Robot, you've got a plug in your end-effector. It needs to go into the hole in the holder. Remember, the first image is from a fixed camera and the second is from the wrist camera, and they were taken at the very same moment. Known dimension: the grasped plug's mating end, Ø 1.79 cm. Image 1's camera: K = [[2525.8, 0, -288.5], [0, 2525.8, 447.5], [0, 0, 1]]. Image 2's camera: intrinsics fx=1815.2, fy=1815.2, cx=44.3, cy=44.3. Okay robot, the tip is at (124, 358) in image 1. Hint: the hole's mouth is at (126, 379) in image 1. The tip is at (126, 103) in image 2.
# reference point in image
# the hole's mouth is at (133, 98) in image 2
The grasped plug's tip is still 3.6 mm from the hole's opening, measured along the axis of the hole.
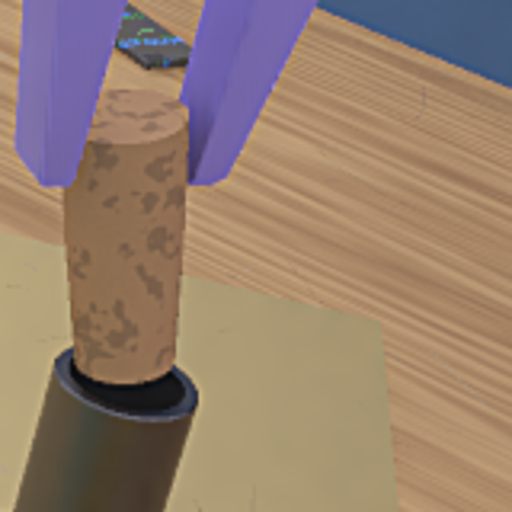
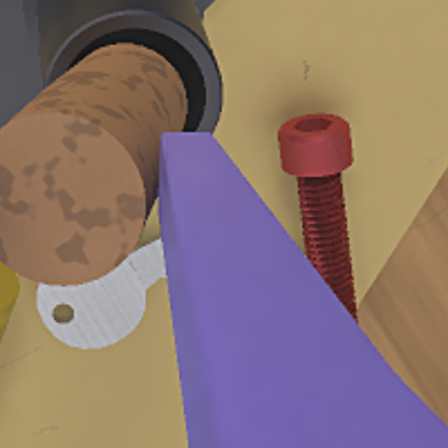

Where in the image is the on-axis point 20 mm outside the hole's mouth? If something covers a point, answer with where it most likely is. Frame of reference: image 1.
(159, 267)

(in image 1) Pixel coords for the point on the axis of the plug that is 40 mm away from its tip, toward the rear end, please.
(123, 123)

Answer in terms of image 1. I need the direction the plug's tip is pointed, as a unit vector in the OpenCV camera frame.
[0.09, 0.84, 0.53]

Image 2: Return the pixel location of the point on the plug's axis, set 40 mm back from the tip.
(59, 197)

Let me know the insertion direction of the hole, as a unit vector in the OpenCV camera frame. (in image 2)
[-0.02, -0.29, 0.96]

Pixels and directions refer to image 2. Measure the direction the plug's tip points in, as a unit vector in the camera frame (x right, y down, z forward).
[0.22, -0.22, 0.95]

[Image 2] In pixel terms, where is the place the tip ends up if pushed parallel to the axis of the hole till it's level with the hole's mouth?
(124, 94)

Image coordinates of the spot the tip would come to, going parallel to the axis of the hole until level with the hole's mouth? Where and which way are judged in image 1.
(118, 377)

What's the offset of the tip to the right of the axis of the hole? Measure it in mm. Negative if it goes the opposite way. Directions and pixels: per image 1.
-1.2
